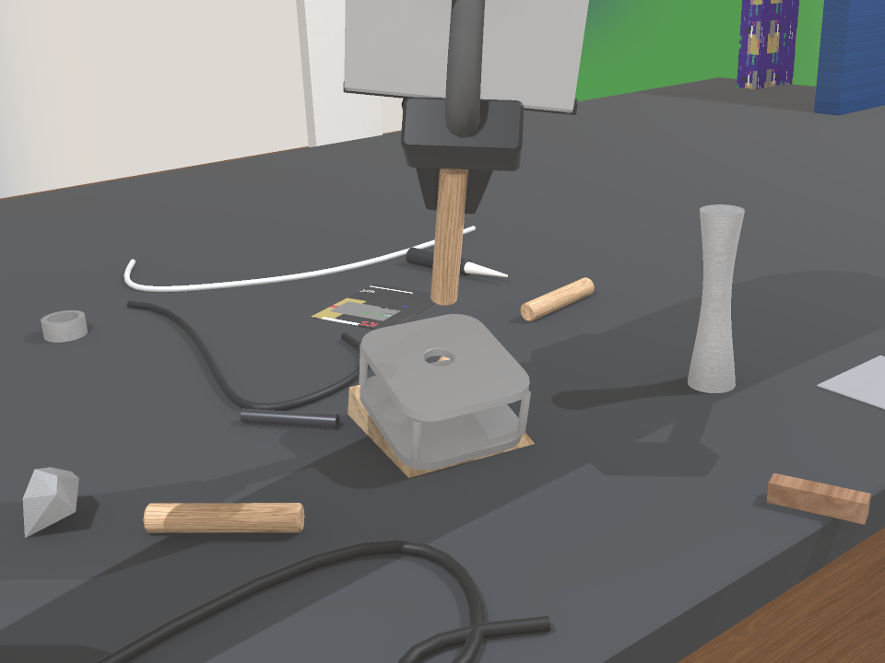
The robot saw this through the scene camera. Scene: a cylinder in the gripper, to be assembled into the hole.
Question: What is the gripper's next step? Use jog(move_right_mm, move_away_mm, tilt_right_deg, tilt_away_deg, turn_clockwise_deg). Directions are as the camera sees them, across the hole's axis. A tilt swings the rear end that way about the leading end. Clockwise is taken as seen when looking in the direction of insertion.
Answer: jog(0.0, 0.0, 0, 0, 0)
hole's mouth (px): x=439, y=356
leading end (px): x=443, y=299
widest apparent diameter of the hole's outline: 30 px
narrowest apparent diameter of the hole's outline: 17 px
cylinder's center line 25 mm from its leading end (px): x=446, y=261
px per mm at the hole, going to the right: 1.7
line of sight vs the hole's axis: 55°
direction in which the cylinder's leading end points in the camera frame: [-0.07, 0.83, 0.55]
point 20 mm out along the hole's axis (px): x=441, y=328
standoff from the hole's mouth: 40 mm
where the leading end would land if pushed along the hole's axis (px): x=439, y=356
